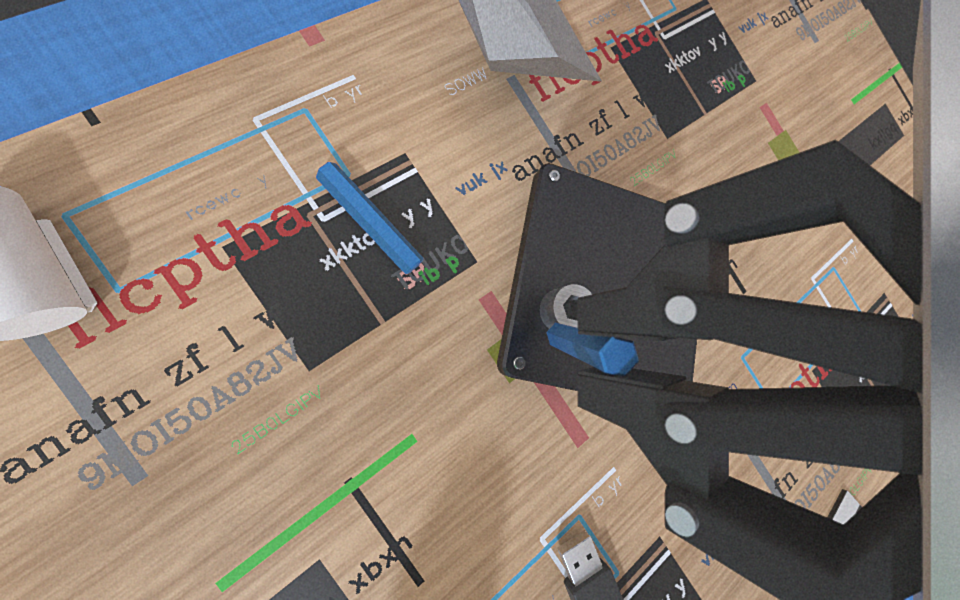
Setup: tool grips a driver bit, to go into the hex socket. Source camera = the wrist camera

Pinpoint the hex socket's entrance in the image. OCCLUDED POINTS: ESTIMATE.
(575, 308)
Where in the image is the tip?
(558, 335)
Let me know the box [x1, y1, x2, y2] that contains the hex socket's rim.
[563, 295, 587, 321]
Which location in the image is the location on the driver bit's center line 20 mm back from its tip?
(579, 342)
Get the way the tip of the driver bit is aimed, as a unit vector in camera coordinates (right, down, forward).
[-0.05, 0.00, 1.00]
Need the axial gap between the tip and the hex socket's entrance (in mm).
0.9 mm
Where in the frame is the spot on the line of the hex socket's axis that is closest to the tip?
(576, 307)
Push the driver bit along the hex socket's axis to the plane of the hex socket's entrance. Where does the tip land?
(557, 335)
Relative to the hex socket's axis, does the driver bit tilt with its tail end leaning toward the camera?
yes
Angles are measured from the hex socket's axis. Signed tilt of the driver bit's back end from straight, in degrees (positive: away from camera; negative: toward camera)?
-11°
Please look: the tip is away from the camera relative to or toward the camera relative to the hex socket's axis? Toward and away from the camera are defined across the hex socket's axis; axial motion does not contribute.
toward
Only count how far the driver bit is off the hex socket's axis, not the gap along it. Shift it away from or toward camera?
Away
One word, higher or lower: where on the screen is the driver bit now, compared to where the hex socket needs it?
lower
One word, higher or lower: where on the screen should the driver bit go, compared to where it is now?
higher
